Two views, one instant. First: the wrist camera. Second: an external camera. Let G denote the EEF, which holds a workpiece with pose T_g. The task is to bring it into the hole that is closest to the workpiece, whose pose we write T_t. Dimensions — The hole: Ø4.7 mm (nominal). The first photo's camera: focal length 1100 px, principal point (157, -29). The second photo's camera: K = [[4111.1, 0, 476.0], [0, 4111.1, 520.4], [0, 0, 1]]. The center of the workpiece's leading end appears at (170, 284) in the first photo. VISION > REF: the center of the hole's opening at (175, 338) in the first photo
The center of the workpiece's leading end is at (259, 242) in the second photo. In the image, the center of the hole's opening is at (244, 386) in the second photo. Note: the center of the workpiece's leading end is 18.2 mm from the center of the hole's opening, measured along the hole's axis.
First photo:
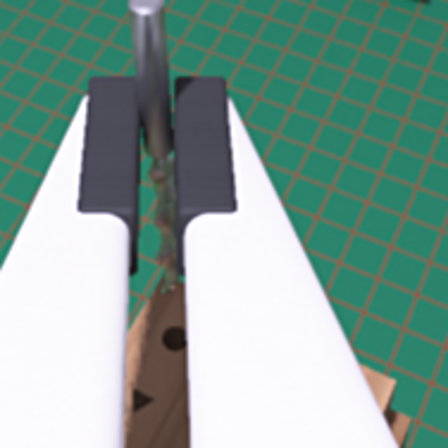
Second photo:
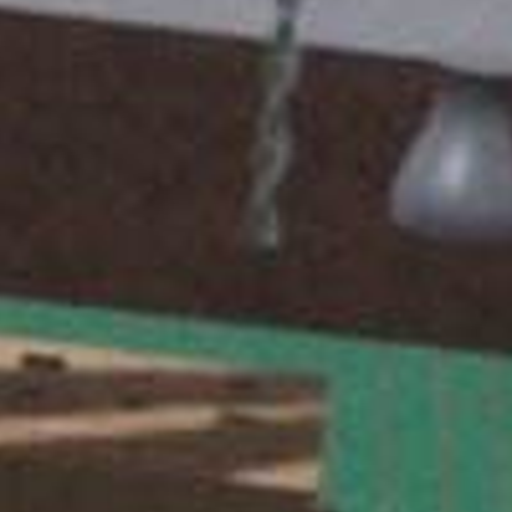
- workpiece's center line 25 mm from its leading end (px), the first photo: (163, 194)
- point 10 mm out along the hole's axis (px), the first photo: (172, 309)
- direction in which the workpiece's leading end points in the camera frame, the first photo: [0.05, 0.72, 0.69]
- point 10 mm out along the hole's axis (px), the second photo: (253, 307)
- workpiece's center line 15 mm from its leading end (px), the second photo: (273, 121)
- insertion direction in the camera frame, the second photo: [-0.13, 0.94, 0.32]
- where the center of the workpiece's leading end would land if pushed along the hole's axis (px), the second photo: (243, 386)
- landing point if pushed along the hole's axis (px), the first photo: (175, 339)
